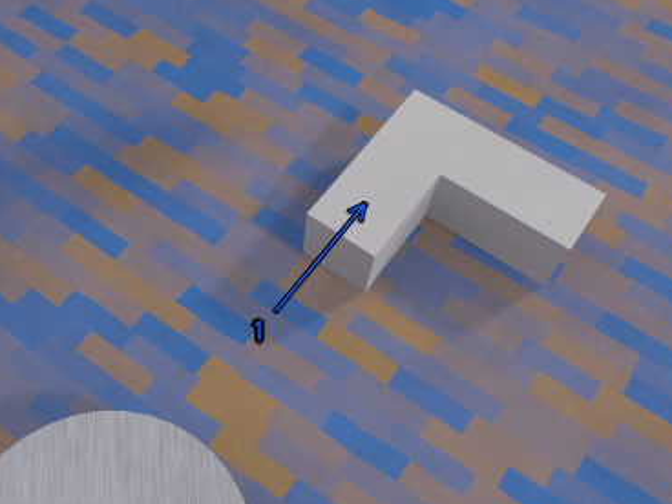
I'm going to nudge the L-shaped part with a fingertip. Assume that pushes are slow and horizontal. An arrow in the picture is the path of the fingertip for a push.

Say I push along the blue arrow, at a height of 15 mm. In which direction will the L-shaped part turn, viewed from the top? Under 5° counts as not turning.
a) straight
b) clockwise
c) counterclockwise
b
